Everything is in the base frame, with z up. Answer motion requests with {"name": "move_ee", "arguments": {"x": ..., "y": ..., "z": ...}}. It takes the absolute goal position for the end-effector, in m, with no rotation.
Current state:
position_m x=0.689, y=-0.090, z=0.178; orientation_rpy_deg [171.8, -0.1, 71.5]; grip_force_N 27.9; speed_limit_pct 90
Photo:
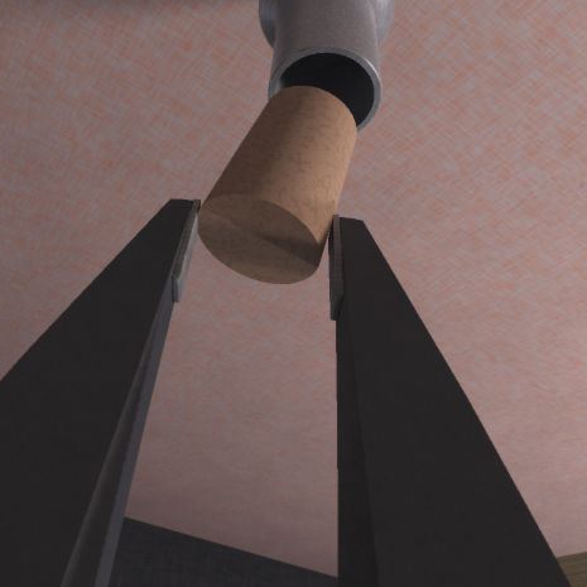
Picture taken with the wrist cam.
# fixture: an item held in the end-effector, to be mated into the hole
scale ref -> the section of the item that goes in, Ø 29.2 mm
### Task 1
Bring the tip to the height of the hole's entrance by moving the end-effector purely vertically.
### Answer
{"name": "move_ee", "arguments": {"x": 0.689, "y": -0.090, "z": 0.163}}
